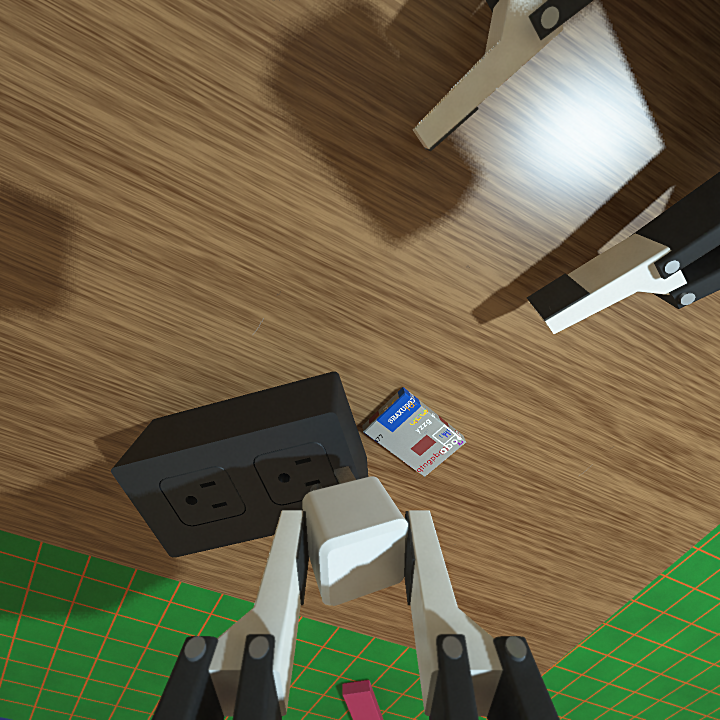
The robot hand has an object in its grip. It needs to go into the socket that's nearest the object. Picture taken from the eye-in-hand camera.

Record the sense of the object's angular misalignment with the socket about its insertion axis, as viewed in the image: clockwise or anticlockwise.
clockwise

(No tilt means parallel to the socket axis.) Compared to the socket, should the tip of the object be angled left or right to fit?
Right.

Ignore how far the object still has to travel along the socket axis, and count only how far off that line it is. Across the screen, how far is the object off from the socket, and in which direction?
14.4 mm to the right

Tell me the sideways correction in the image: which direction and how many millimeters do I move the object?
Left, 14.4 mm

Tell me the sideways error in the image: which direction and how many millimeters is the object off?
Right, 14.4 mm

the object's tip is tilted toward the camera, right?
no

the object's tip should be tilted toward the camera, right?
yes

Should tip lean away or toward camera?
toward

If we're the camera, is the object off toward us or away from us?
toward us

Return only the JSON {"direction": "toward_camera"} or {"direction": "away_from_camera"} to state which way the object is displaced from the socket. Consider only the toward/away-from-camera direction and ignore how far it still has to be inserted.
{"direction": "toward_camera"}

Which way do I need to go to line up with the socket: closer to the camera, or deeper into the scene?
Deeper into the scene.
